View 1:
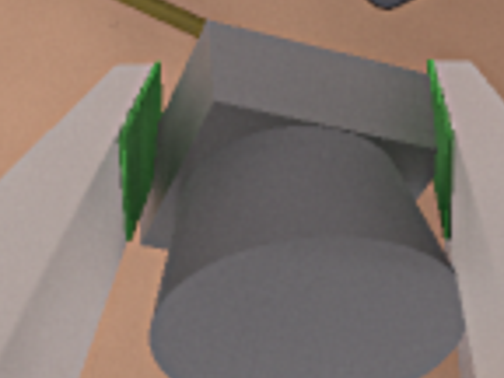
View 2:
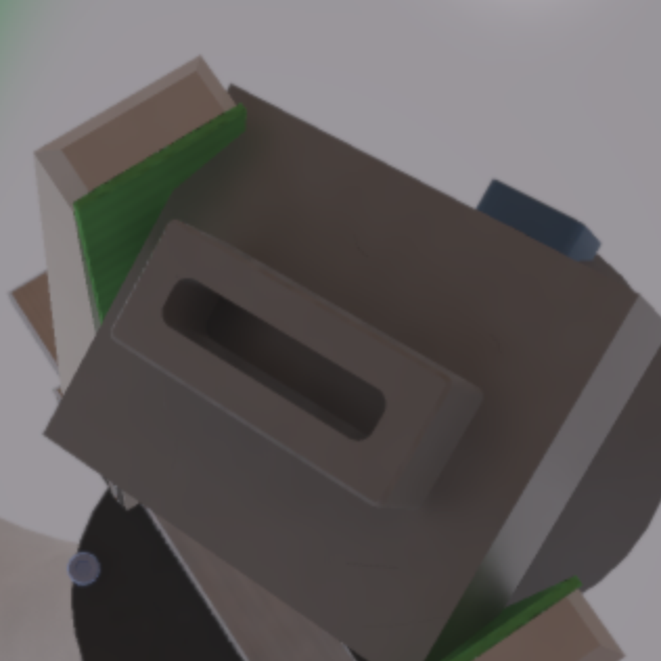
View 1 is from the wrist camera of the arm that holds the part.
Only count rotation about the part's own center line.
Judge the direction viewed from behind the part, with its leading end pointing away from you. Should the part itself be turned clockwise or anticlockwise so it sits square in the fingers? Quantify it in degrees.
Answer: 25.0 deg anticlockwise
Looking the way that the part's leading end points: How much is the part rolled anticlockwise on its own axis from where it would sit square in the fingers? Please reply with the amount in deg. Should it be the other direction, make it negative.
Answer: -25.0
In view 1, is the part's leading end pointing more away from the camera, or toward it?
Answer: Away
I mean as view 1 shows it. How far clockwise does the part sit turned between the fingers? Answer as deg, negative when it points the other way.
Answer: 25.0
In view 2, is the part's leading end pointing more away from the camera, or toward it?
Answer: Toward
